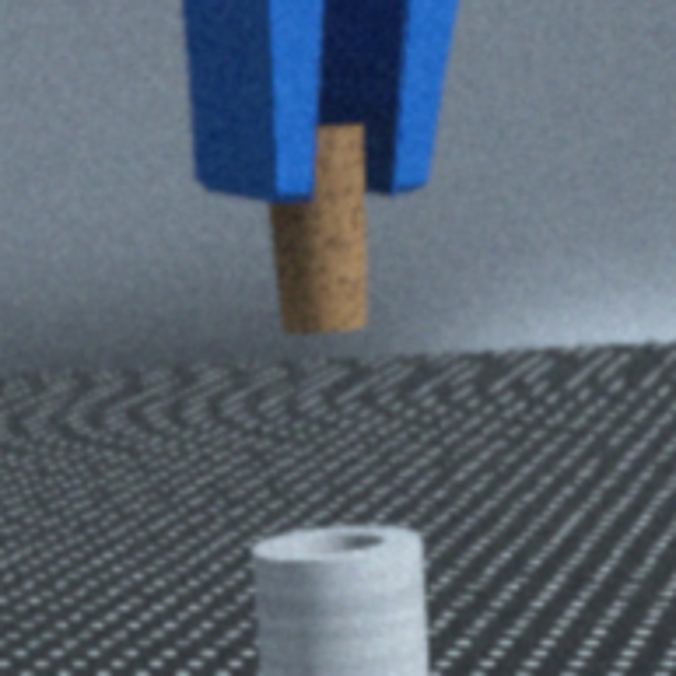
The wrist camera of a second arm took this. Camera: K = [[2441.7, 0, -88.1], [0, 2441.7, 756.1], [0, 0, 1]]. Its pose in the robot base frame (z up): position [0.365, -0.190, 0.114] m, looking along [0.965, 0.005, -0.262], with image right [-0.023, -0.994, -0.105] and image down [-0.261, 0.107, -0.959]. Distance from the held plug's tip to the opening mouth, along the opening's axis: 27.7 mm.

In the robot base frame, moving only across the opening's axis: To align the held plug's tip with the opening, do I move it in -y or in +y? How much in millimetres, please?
0.2 mm +y
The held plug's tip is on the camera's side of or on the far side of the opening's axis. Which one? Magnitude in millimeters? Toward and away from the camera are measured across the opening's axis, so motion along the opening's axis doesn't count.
Hard to tell from this view: probably between 6.0 mm to the camera's side and 4.0 mm to the far side. A closer look or another angle would help.
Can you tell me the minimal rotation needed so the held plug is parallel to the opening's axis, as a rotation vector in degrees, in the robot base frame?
[0, 0, 0]
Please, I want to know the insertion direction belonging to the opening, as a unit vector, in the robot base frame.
[0.00, 0.00, -1.00]
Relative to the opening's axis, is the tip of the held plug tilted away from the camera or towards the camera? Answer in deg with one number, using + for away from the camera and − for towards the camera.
0
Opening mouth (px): [335, 543]
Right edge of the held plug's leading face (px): [366, 324]
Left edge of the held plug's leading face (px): [283, 332]
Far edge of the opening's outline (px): [335, 534]
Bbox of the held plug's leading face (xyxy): [283, 322, 366, 334]
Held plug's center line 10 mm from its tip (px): [319, 248]
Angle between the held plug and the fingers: 7 deg
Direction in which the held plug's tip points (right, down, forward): [0.11, 0.96, 0.27]
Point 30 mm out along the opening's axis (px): [321, 310]
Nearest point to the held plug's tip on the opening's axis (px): [322, 328]
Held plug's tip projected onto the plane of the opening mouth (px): [337, 543]
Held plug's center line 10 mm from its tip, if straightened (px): [319, 247]
